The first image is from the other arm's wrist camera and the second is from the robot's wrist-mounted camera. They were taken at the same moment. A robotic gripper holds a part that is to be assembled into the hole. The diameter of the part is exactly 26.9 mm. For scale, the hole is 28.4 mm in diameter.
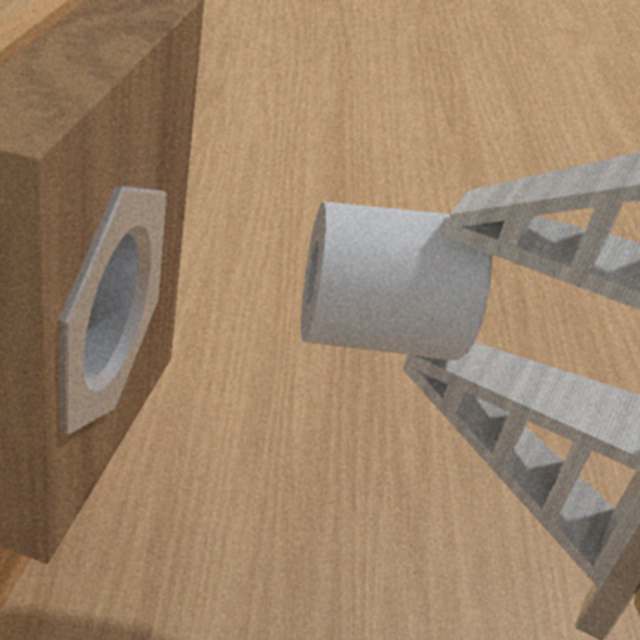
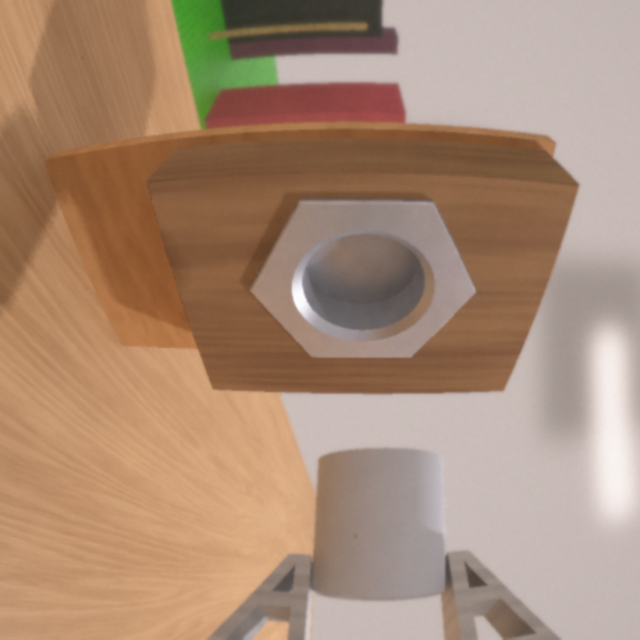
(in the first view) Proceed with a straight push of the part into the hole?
No. Tilt the part's rear end 9° toward the bottom of the picture and 12° nearer to the camera, pivoting on its leading end. Move the part 16.2 mm toward the bottom of the picture and 15.1 mm nearer to the camera. Then guide it straight in.
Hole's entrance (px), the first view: (119, 309)
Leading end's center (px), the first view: (312, 272)
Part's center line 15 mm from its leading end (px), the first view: (393, 281)
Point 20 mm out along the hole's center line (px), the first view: (220, 338)
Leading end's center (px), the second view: (380, 462)
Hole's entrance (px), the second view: (363, 292)
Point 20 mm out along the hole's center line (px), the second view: (366, 359)
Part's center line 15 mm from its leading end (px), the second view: (379, 530)
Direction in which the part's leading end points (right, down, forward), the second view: [0.04, -0.84, 0.54]
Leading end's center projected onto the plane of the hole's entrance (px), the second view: (375, 356)
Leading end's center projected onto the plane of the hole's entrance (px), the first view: (162, 234)
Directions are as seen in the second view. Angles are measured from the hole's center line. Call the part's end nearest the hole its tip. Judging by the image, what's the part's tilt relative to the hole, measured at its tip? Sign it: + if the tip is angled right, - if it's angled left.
2°
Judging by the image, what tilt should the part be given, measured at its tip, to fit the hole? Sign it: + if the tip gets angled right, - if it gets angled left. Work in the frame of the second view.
-2°
